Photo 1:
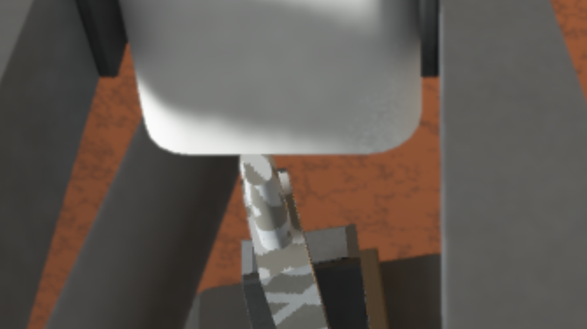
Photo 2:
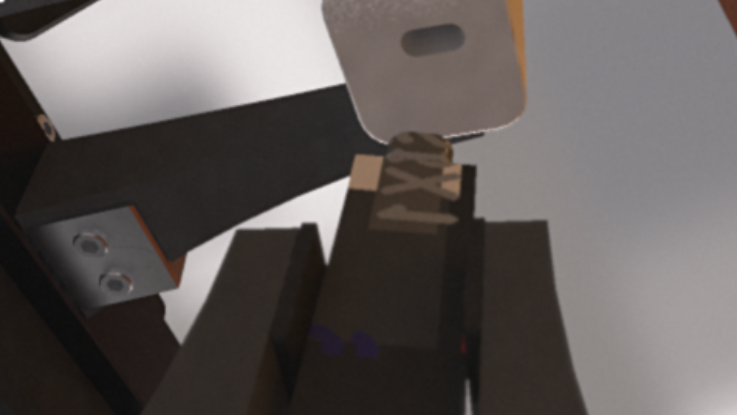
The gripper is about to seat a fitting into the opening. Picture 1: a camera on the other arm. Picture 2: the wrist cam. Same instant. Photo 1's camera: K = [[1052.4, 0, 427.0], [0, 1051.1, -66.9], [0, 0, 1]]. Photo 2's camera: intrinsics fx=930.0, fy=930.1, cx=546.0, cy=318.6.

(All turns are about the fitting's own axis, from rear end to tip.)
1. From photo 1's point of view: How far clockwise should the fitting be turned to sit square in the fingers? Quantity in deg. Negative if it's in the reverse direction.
8
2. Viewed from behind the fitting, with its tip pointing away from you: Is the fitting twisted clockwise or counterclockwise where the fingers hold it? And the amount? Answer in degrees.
8° clockwise
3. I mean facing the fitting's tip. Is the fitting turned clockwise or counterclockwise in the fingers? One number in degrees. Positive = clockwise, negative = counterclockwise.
-8
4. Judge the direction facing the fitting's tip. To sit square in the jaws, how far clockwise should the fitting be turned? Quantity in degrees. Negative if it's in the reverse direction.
8
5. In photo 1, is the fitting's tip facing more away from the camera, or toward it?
toward
